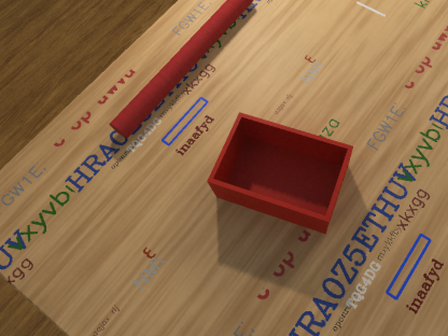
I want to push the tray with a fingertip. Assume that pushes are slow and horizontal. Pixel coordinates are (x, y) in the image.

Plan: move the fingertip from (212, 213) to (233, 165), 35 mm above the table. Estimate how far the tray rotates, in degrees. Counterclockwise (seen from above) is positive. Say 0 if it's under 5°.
-24
